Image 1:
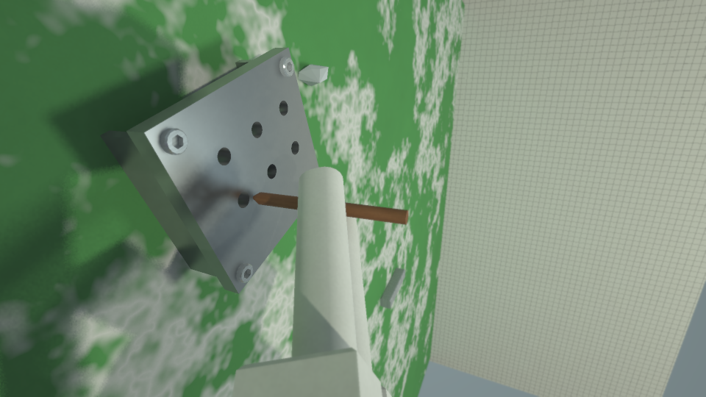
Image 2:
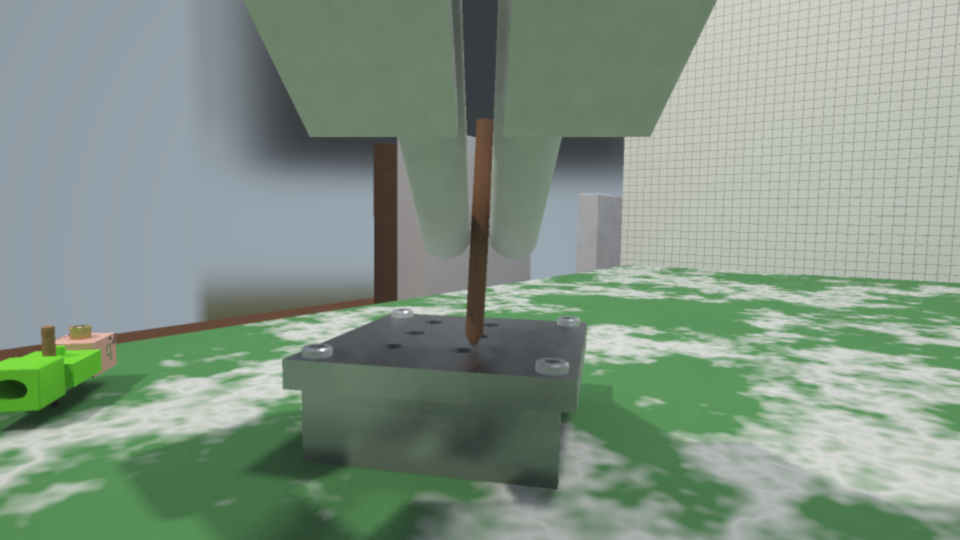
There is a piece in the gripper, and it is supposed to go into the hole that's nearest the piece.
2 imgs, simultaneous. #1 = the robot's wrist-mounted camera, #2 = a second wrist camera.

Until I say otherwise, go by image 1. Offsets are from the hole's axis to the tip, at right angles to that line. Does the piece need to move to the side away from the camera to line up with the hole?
No
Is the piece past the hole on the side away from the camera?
Yes
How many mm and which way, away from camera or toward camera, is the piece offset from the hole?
4.4 mm away from the camera.
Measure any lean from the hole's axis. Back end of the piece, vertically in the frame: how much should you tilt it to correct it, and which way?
2°, down
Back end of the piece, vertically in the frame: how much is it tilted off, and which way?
2°, up
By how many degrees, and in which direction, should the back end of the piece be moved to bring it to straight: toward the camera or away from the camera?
4°, toward the camera
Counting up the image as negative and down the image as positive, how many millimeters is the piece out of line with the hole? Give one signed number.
-1.5 mm
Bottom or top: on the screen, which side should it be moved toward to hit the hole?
bottom
